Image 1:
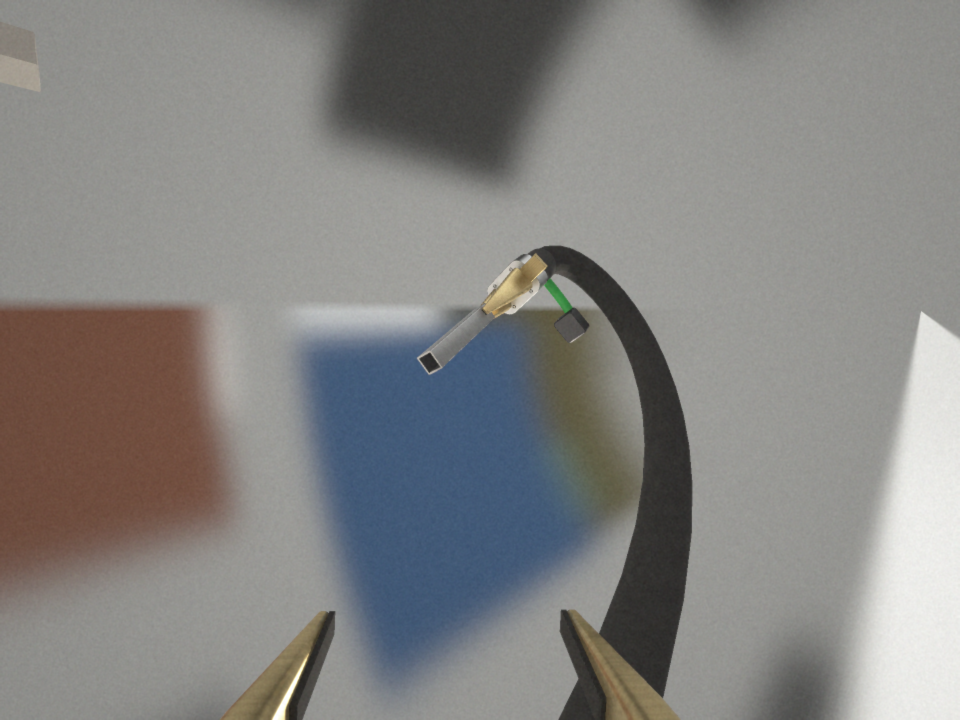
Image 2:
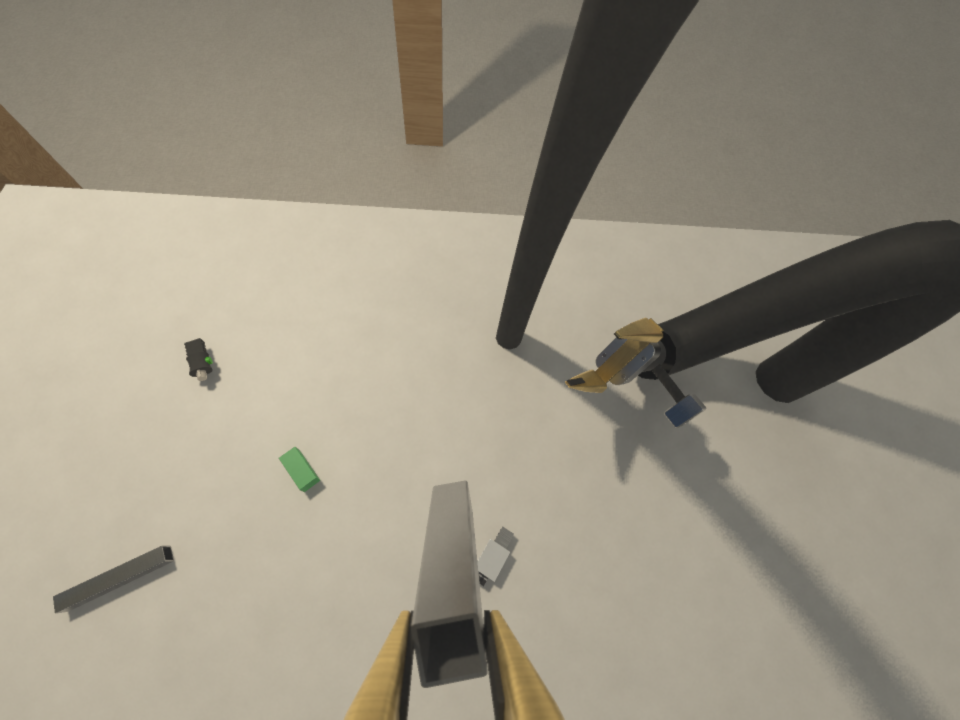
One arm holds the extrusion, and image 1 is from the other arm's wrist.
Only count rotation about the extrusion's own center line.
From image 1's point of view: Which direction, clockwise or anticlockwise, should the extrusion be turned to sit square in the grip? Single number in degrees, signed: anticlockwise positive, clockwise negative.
+12
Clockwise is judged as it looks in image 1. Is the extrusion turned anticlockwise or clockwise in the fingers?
clockwise
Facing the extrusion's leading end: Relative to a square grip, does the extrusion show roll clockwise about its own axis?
yes
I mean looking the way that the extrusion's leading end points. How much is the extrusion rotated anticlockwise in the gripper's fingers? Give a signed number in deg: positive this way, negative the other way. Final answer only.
+12
